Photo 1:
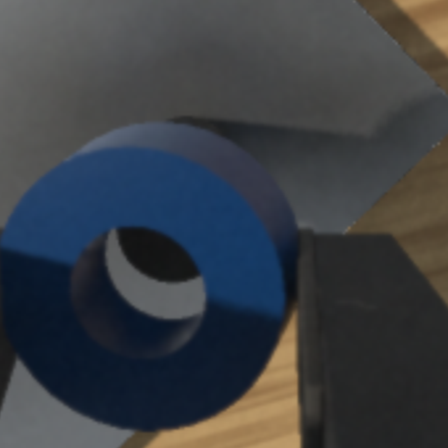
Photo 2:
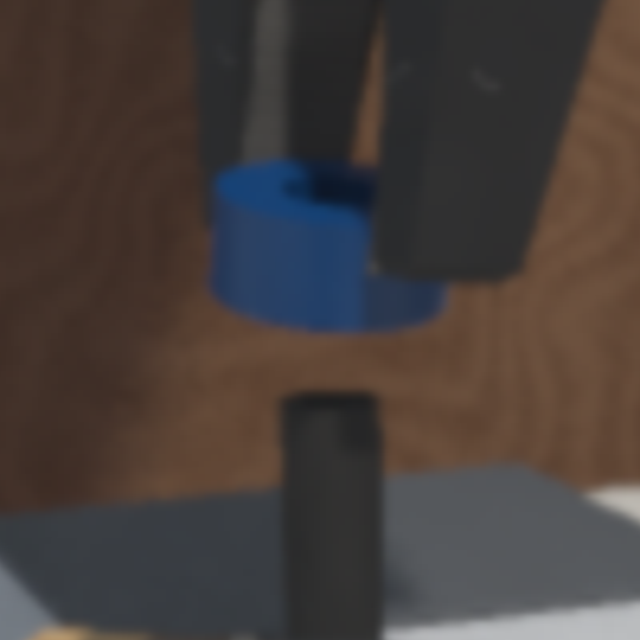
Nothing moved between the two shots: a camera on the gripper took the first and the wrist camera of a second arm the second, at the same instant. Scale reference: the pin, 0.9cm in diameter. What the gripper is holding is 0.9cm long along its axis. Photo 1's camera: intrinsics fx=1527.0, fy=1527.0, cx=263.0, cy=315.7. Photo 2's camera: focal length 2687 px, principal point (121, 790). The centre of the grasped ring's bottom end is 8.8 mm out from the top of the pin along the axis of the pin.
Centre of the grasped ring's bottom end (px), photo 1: (168, 257)
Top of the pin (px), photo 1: (172, 229)
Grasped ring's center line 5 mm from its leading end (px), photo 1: (151, 276)
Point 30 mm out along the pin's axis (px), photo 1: (146, 347)
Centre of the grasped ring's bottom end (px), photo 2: (327, 296)
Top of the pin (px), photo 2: (330, 398)
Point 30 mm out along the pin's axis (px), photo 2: (325, 43)
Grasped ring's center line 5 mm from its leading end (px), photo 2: (332, 240)
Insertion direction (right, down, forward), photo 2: [0.04, 0.94, 0.33]
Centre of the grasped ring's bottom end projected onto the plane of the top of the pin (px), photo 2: (329, 398)
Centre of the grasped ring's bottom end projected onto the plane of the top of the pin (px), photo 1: (174, 229)
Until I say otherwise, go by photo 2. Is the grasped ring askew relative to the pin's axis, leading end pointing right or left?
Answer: Left
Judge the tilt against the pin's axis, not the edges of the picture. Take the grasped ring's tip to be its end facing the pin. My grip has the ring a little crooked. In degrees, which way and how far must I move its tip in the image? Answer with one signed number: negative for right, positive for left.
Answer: -6°
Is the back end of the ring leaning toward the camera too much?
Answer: Yes
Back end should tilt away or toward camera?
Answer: away
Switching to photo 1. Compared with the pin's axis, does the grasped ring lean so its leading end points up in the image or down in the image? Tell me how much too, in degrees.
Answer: 1° up
